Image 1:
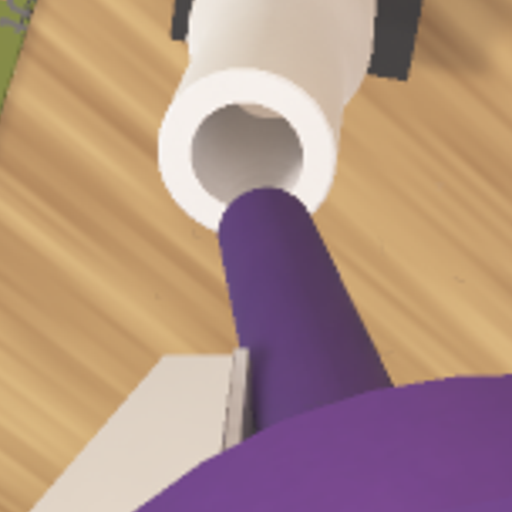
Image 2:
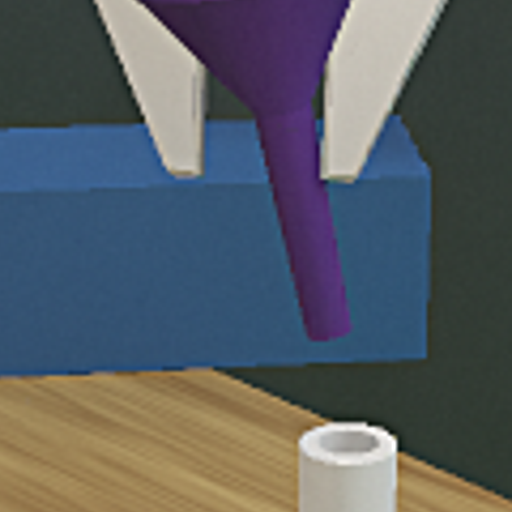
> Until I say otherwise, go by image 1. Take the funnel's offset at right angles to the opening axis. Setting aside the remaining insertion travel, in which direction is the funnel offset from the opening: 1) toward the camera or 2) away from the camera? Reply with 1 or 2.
1
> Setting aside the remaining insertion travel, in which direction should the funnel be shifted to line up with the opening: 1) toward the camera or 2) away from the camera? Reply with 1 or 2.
2
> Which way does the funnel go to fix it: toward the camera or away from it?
Away from the camera, 1.9 mm.
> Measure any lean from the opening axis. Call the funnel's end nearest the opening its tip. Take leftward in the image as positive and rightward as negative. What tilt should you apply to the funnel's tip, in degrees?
-12°
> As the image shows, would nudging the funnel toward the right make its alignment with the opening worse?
Yes
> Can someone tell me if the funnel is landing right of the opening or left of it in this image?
It's landing right of it.
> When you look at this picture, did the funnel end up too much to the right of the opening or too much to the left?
right
